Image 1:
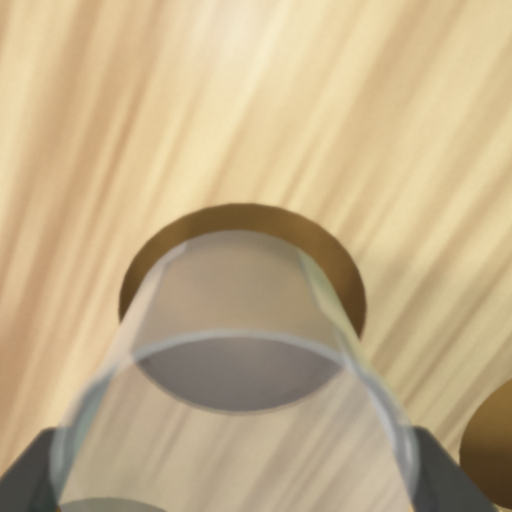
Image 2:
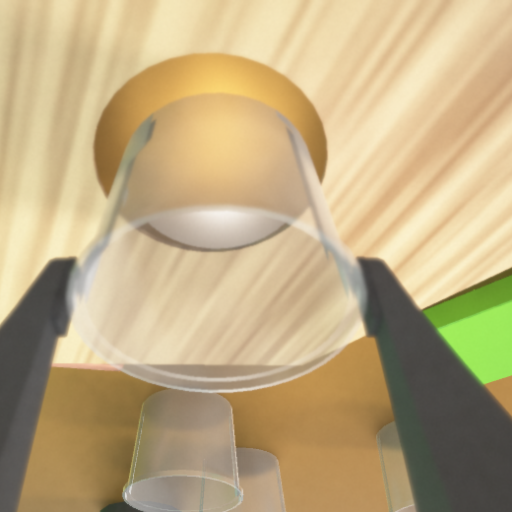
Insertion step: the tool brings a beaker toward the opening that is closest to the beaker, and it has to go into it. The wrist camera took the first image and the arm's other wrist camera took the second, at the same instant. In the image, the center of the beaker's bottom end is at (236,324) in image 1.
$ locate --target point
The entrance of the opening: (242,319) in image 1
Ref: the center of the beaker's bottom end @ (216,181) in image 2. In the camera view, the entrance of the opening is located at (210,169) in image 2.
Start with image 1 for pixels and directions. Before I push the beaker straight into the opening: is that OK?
Yes. It's lined up and straight, so slide it straight in.
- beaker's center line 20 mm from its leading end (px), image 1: (236,388)
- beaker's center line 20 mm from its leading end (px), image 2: (216,241)
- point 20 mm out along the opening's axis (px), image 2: (209,226)
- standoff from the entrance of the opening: 3.3 mm
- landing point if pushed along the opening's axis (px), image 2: (216,173)
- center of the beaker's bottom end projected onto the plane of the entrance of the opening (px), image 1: (236,315)
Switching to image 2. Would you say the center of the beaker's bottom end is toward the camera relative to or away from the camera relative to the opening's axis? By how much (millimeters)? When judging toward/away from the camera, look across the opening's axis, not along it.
0.9 mm away
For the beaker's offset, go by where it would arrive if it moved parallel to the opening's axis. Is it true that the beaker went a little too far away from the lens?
Yes
